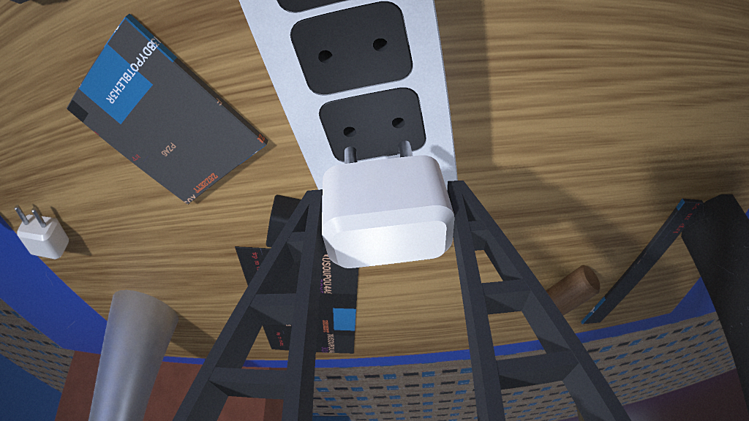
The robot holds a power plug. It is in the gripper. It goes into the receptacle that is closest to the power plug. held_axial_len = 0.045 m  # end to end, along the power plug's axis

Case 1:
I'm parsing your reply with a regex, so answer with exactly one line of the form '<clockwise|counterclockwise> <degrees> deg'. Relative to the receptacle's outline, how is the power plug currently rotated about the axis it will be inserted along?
clockwise 8 deg
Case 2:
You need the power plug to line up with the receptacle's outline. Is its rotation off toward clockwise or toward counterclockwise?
It's off toward clockwise.
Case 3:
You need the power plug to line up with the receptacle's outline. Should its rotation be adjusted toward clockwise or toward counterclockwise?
It should be adjusted toward counterclockwise.
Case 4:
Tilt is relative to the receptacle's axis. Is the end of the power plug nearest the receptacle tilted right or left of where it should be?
left
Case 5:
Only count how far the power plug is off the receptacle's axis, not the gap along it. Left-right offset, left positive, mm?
-1 mm
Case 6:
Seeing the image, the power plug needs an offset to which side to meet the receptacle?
The left
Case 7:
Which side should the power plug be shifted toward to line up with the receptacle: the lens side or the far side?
the far side
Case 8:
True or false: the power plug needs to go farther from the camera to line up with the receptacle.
True
